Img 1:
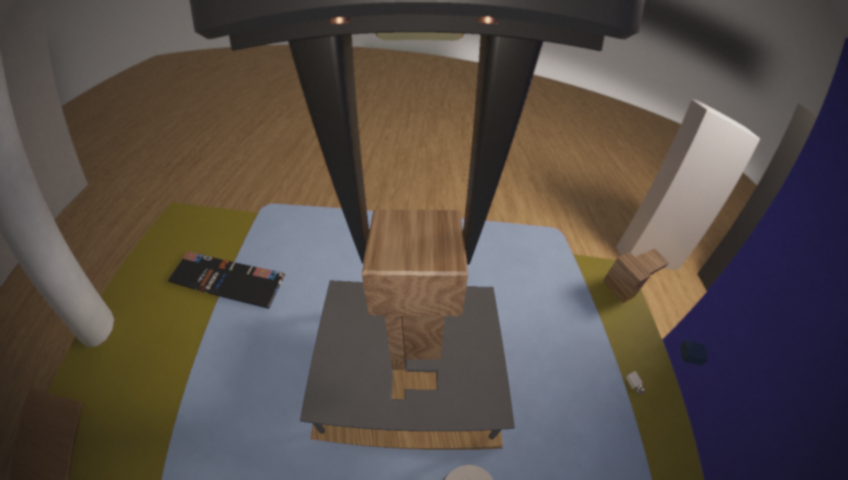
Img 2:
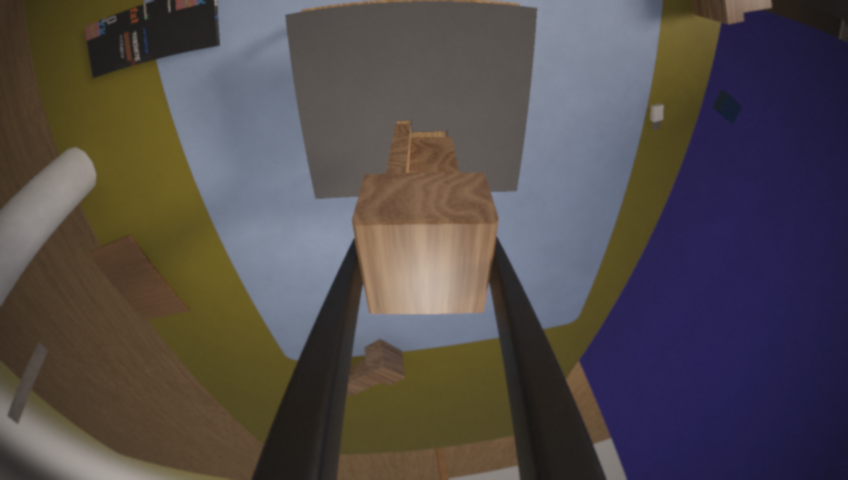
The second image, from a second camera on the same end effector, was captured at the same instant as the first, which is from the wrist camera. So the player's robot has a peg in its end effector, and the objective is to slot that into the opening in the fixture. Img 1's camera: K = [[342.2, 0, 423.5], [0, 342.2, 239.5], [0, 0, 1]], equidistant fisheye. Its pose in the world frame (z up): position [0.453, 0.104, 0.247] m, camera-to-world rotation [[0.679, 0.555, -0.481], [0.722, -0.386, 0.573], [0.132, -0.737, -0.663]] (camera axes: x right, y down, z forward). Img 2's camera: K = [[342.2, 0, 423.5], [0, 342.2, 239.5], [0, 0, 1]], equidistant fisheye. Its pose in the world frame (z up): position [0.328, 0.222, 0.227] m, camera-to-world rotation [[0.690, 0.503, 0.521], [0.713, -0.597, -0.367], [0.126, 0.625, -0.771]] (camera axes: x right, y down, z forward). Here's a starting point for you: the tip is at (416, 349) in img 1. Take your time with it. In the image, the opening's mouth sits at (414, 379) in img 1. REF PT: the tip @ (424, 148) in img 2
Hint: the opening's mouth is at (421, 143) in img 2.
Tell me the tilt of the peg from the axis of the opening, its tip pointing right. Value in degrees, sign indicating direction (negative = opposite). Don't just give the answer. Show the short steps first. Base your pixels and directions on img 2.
Tip at (424, 148)
50 mm back along its center line: (425, 202)
If it were straight, that would be at (430, 202)
The difference has a component of 5.9 px left
At about 2.64 px/mm, that's 5.9 / 2.64 = 2.2 mm
Its rear end leans asin(2.2 / 50) = 3° that way, so its tip points right
Answer: 3
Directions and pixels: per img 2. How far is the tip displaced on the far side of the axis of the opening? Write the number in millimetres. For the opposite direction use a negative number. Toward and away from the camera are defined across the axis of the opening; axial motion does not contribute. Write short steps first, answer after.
Img 2: tip at (424, 148), opening at (421, 143)
Img 1: tip at (416, 349), opening at (414, 379)
Let g be the gap along the axis, d the offset away from img 2's camera, and s the offset to the right in img 2
s ≈ 1.0 mm
In img 2 it looks 3.0 mm out along the axis: 0.39 g + 0.92 d - 0.01 s = 3.0
In img 1 it looks 17.7 mm out along the axis: 0.42 g - 0.9 d + 0.13 s = 17.7
Solving: g = 25.6 mm, d = -7.6 mm
Answer: -7.6
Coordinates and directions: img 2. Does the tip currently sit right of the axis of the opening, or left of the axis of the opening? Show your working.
Tip at (424, 148), opening at (421, 143)
Gap along the axis ≈ 25.6 mm
Pushed straight in, it lands at (422, 131)
Its miss has a component of 1.7 px right
Scale that way ≈ 1.75 px/mm
Offset = 1.7 / 1.75 = 1.0 mm
Answer: Right
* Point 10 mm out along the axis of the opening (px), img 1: (415, 372)
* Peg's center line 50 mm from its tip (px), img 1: (416, 298)
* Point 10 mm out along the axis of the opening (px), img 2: (422, 150)
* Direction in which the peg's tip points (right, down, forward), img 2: [0.00, -0.63, 0.78]
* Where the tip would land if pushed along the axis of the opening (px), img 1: (415, 368)
